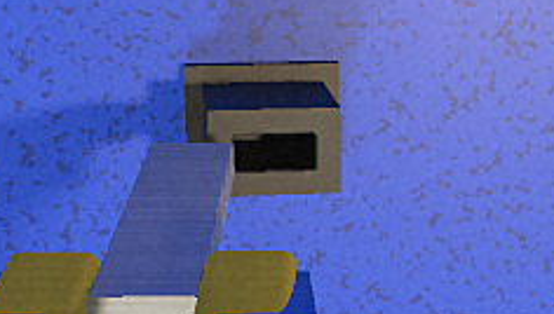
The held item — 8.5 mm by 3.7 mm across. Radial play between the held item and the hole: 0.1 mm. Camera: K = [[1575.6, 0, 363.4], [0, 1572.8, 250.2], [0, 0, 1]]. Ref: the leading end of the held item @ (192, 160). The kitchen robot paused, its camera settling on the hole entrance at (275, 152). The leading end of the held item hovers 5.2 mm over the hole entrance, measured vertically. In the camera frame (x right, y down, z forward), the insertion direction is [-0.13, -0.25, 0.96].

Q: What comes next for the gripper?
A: Tilt the held item's back end 7 degrees right and 5 degrees toward the top of the picture, pivoting on its tip. Move the held item 8.8 mm right. Then guide it straight in.

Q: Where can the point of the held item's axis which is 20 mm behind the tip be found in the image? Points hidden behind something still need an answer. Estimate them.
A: (172, 224)

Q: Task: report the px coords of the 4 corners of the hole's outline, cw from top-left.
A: (233, 135), (316, 133), (316, 169), (234, 171)

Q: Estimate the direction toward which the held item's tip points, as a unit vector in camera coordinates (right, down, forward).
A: [-0.01, -0.34, 0.94]

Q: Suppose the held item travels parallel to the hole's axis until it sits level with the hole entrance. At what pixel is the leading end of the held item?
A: (191, 151)

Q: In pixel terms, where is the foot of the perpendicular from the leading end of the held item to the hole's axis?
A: (278, 162)

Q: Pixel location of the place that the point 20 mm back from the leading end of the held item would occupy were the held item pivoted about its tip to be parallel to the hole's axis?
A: (197, 205)
